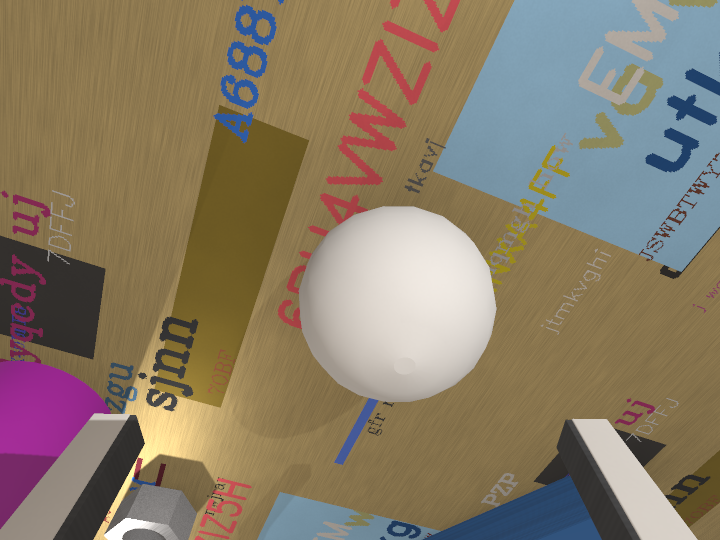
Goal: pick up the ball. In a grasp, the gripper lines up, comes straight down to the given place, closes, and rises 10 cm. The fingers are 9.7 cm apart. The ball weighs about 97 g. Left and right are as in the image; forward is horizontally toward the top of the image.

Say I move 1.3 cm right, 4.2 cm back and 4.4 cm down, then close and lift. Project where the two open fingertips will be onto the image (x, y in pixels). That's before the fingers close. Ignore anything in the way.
[257, 414] and [520, 417]

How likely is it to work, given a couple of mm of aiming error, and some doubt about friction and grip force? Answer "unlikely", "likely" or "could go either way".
unlikely

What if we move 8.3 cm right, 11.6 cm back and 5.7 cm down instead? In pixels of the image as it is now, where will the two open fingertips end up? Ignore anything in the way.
[427, 506] and [629, 508]
